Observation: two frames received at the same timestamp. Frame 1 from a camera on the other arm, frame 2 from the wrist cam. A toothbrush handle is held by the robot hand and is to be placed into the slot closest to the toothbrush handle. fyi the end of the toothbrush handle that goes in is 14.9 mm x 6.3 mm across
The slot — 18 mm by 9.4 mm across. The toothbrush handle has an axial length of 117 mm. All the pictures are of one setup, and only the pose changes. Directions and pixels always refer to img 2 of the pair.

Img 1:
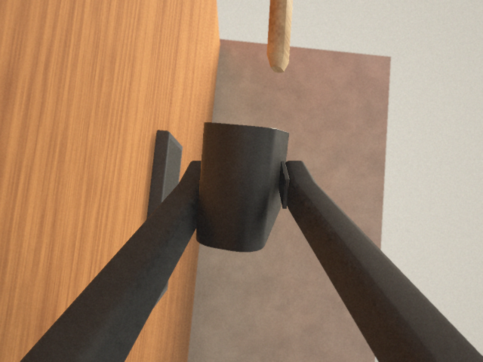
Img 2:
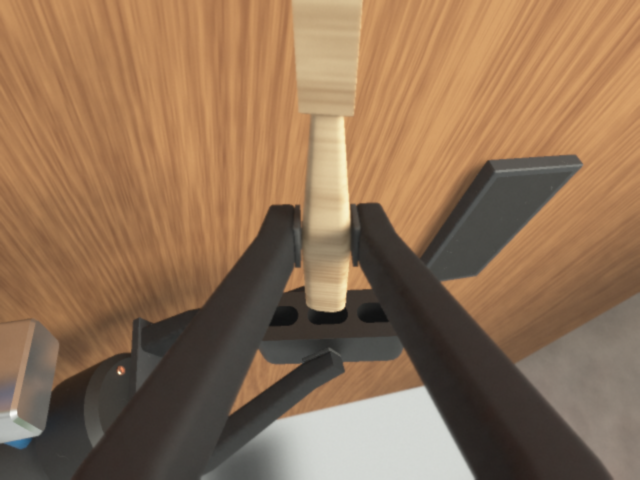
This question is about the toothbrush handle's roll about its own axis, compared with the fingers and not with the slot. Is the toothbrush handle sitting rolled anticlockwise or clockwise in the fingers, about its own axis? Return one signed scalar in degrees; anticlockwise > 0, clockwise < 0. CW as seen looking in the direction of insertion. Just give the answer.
-7

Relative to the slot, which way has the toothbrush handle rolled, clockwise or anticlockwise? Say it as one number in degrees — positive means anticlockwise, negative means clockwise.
-7
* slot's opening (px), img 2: [327, 314]
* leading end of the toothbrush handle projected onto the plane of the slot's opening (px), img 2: [327, 327]
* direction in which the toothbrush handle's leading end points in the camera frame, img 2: [0.01, 0.57, 0.82]

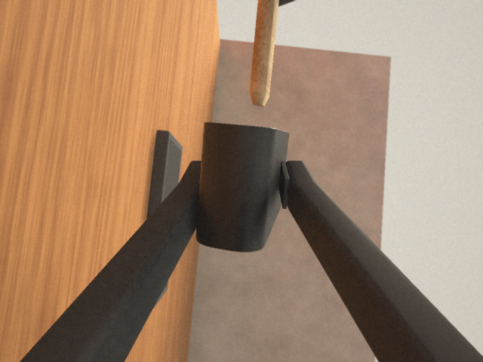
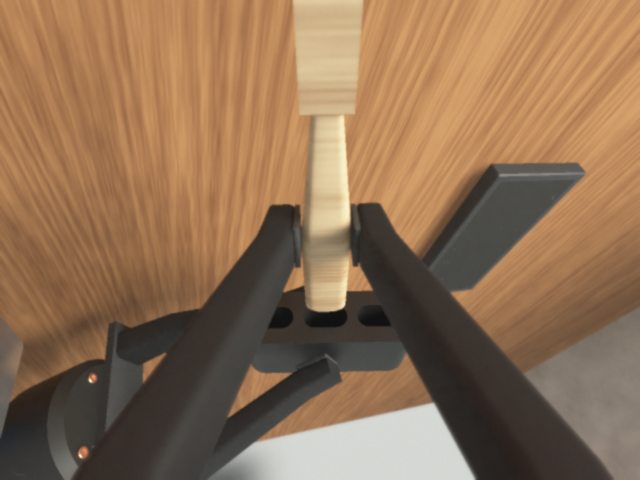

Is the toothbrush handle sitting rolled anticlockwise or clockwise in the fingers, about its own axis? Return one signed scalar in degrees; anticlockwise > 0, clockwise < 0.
0

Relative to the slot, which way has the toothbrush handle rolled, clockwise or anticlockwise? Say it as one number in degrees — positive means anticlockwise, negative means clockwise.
0
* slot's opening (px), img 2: [325, 316]
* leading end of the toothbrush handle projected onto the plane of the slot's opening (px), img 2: [325, 316]
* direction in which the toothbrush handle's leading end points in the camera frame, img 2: [0.01, 0.57, 0.82]
